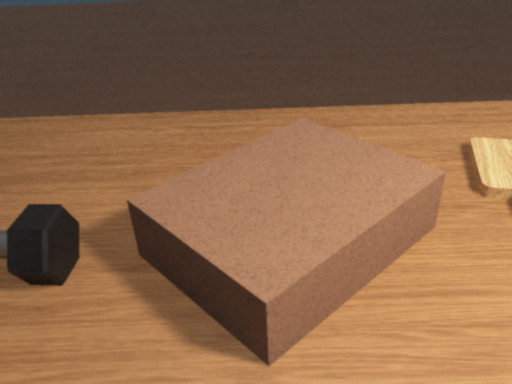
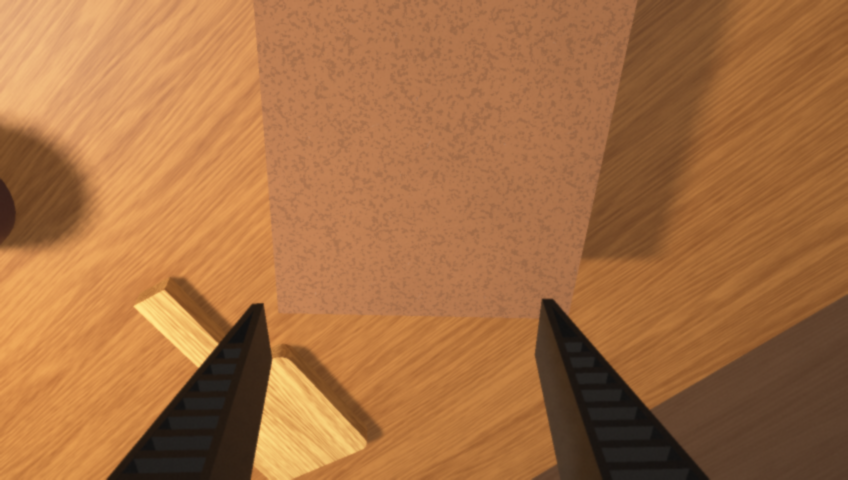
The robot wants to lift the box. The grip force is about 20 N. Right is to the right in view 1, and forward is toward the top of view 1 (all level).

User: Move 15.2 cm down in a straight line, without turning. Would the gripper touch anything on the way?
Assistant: No.
